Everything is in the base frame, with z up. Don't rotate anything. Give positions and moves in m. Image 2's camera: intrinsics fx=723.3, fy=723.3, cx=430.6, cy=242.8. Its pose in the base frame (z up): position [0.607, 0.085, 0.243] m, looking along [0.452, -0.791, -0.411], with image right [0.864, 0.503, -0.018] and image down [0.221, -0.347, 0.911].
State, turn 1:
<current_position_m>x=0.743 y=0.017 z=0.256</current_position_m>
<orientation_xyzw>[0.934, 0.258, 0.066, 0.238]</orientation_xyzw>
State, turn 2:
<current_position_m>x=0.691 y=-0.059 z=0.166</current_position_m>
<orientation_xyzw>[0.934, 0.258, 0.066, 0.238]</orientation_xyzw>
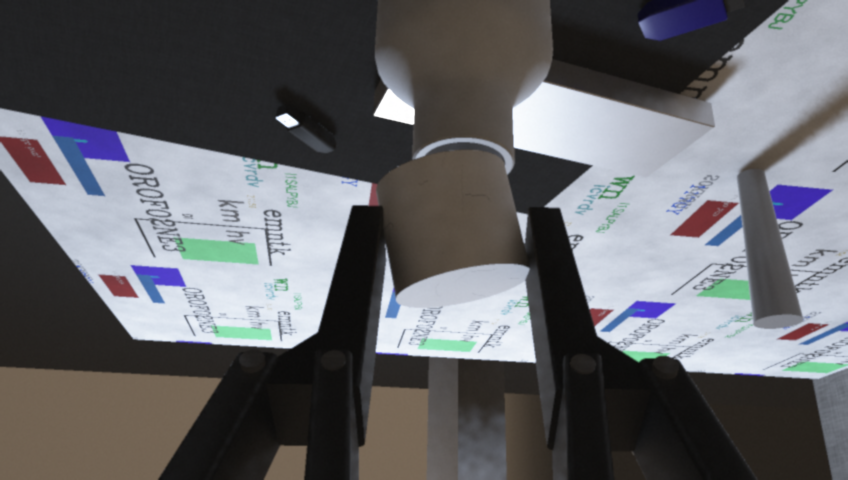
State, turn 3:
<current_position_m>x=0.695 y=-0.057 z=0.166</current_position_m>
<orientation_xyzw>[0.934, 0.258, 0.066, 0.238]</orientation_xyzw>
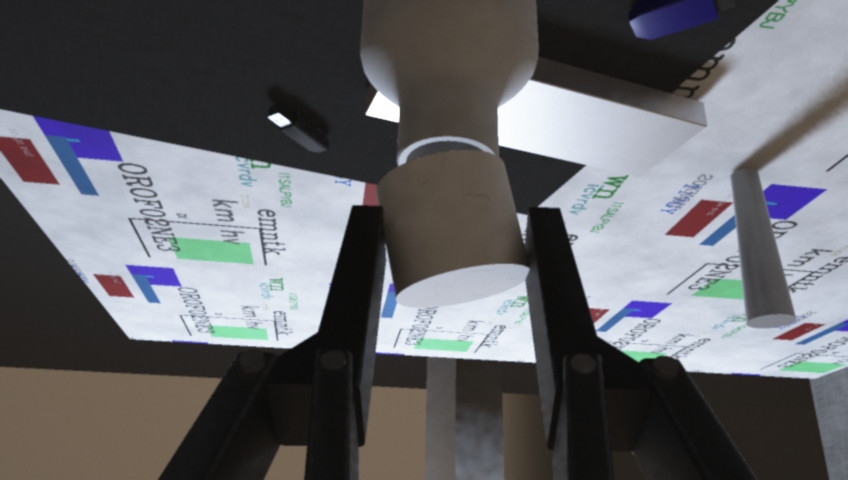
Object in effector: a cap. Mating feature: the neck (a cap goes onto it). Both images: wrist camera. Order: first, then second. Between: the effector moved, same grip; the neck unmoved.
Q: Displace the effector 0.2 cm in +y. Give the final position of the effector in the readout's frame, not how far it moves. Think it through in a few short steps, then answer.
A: Now at x=0.695 y=-0.057 z=0.166
Move by x=0.000 y=0.002 z=0.000
x: 0.695 + 0.000 = 0.695
y: -0.057 + 0.002 = -0.055
z: 0.166 + 0.000 = 0.166
Answer: x=0.695 y=-0.055 z=0.166
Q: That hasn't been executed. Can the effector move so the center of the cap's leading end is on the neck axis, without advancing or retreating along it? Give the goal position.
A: x=0.706 y=-0.071 z=0.166
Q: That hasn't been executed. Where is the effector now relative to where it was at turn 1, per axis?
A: x=-0.048 y=-0.074 z=-0.090
